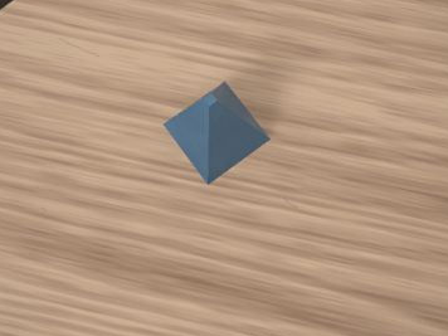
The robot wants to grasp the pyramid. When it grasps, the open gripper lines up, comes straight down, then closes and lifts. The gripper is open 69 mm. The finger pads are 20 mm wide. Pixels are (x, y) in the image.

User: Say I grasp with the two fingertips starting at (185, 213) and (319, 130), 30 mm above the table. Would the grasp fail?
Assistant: Yes
